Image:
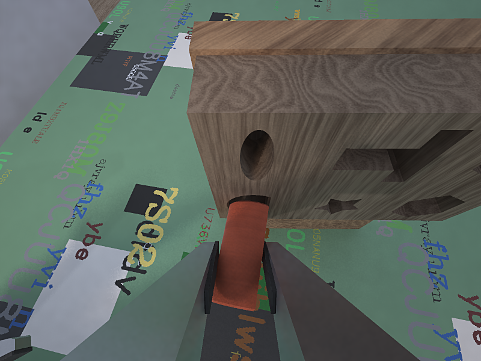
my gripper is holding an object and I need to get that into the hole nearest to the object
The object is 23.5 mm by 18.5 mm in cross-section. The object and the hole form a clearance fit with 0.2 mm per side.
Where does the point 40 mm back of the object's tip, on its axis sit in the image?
(238, 300)
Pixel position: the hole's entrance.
(253, 205)
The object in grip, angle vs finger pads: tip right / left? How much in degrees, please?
right, 10.2°
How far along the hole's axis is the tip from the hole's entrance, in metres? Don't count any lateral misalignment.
0.0019 m
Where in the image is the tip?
(253, 209)
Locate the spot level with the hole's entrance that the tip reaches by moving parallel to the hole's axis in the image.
(253, 205)
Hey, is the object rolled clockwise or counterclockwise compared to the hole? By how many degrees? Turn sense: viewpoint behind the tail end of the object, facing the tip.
clockwise, 1.1°
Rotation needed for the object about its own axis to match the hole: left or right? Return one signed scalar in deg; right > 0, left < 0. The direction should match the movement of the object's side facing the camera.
-1.1
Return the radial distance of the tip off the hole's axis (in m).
0.0001 m
